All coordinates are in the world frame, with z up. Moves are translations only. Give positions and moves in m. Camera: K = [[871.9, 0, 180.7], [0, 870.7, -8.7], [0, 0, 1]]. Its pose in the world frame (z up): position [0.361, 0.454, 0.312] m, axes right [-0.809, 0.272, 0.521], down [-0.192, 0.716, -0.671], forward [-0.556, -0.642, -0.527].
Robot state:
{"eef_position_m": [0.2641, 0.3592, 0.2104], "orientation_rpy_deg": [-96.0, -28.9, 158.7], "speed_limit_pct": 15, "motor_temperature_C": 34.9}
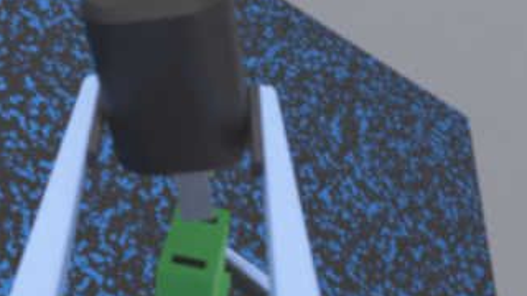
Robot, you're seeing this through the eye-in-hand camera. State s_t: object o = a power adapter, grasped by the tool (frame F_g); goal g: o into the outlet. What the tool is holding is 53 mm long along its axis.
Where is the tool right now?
[0.2641, 0.3592, 0.2104]
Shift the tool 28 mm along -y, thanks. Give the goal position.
[0.2641, 0.3312, 0.2104]
